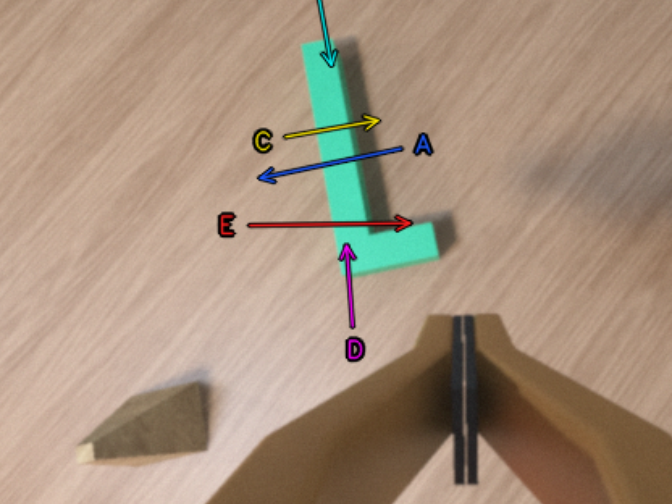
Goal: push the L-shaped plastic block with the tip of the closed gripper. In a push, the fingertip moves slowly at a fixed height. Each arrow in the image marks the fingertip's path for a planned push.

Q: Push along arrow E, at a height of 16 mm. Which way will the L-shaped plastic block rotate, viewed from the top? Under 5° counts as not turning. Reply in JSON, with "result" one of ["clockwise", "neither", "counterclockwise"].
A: {"result": "counterclockwise"}
